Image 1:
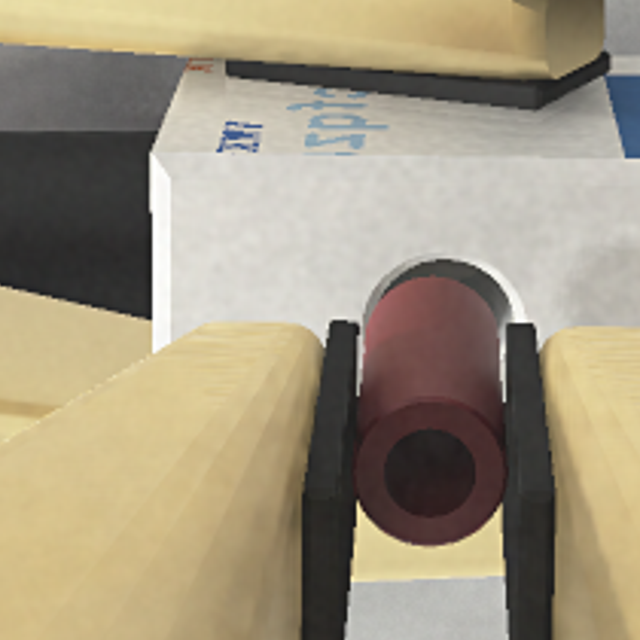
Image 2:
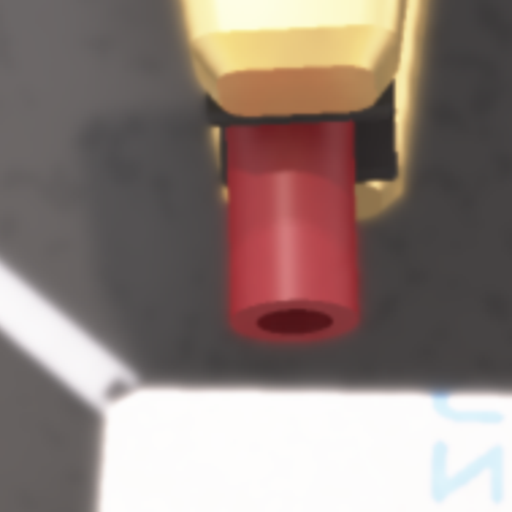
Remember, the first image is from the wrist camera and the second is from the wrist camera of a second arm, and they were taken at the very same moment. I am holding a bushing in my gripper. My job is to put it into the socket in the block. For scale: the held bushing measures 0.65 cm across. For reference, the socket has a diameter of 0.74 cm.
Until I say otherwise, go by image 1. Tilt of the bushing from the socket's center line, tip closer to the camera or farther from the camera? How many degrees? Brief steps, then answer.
If it were straight, the bushing would be seen about 21° from end-on
It's seen about 18° from end-on
Its tail end leans 21 - 18 = 3° closer to the camera, so its tip points farther from the camera
So: Farther, 3 degrees

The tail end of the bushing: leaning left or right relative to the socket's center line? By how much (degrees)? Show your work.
Tip at [432, 341]
10 mm back along its center line: [430, 412]
If it were straight, that would be at [431, 425]
The difference has a component of 0.6 px left
At about 22.58 px/mm, that's 0.6 / 22.58 = 0.0 mm
Its tail end leans asin(0.0 / 10) = 0° that way
So: 0 degrees

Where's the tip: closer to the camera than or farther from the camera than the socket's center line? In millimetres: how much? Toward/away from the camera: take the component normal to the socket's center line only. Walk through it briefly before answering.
Image 1: tip at [432, 341], socket at [444, 330]
Image 2: tip at [294, 322], socket at [341, 482]
Let g be the gap along the axis, d the offset away from image 1's camera, and s the offset to the right in image 1
s ≈ -0.6 mm
In image 1 it looks 0.5 mm out along the axis: 0.36 g + 0.93 d + 0.01 s = 0.5
In image 2 it looks 7.8 mm out along the axis: 0.97 g + 0.01 d - 0.26 s = 7.8
Solving: g = 7.9 mm, d = -2.5 mm
So: Closer, 2.5 mm
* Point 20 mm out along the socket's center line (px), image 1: [445, 498]
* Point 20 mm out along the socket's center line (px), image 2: [352, 108]
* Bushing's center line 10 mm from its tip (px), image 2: [290, 138]
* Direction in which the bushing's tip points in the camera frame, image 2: [0.03, 0.93, -0.36]
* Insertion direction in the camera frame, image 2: [-0.03, 0.93, -0.36]
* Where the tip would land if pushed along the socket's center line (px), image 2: [288, 477]
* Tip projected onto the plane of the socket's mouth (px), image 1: [432, 284]
